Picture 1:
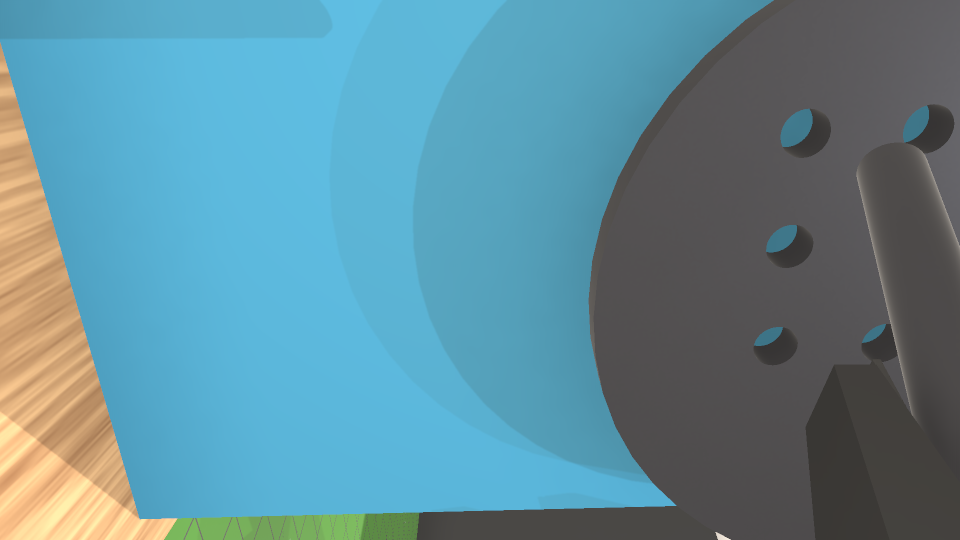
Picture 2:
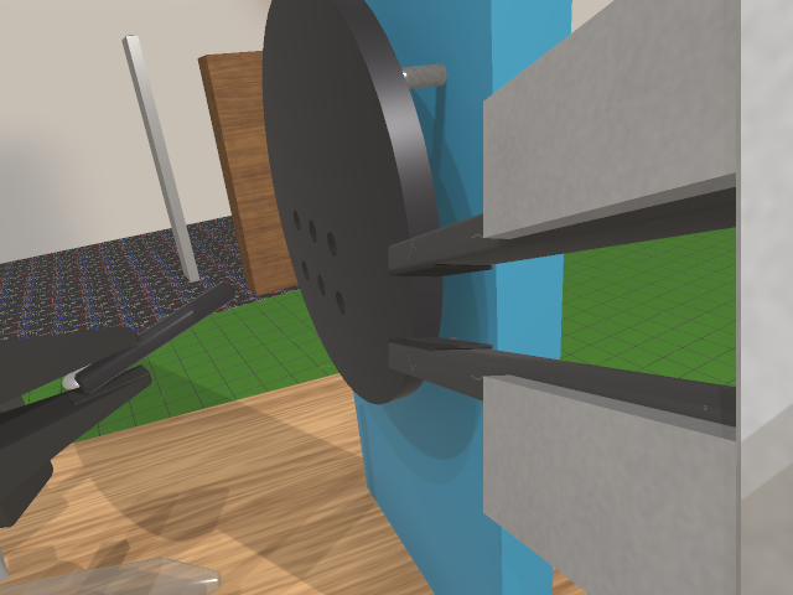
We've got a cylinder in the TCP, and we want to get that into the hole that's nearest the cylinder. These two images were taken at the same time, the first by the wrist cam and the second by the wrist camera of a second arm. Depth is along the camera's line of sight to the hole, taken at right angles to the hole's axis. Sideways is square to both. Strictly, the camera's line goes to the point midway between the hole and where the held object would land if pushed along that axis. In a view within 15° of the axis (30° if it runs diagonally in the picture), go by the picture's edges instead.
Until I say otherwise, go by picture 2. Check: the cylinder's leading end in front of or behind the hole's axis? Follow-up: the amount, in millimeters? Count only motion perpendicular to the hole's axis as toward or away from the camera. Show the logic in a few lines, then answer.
Picture 2: tip at [230, 288], hole at [305, 270]
Picture 1: tip at [890, 166], hole at [805, 133]
Let g be the gap along the axis, d the offset away from picture 2's camera, and s the offset downward in picture 2
s ≈ 0.1 mm
In picture 2 it looks 30.5 mm out along the axis: 0.97 g + 0.22 d = 30.5
In picture 1 it looks 11.6 mm out along the axis: 0.44 g - 0.67 d - 0.6 s = 11.6
Solving: g = 30.8 mm, d = 2.8 mm
Answer: 2.8 mm behind

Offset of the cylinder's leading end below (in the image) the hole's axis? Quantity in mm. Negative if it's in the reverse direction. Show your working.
Tip at [230, 288], hole at [305, 270]
Gap along the axis ≈ 30.6 mm
Pushed straight in, it lands at [304, 271]
Its miss has a component of 0.3 px toward the bottom of the picture
Scale that way ≈ 2.4 px/mm
Offset = 0.3 / 2.4 = 0.1 mm
Answer: 0.1

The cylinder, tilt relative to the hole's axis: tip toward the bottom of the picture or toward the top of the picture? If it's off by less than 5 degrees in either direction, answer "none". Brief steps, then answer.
Tip at [230, 288]
50 mm back along its center line: [114, 363]
If it were straight, that would be at [94, 320]
The difference has a component of 45.4 px toward the bottom of the picture
At about 2.75 px/mm, that's 45.4 / 2.75 = 16.5 mm
Its tail end leans asin(16.5 / 50) = 19° that way, so its tip points toward the top of the picture
Answer: up

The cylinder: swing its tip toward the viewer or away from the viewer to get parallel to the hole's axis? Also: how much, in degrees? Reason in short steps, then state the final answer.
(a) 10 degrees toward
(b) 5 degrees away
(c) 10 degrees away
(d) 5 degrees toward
If it were straight, the cylinder would be seen about 85° from end-on
It's seen about 75° from end-on
Its tail end leans 85 - 75 = 10° toward the viewer, so its tip points away from the viewer
Answer: a
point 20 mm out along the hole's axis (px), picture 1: [858, 163]
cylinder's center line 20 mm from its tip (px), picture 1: [917, 255]
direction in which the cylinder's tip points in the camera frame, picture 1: [0.25, -0.63, 0.74]
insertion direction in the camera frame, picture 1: [0.01, -0.40, 0.91]
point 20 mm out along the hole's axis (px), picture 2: [257, 281]
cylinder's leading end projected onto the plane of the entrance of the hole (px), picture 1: [802, 119]
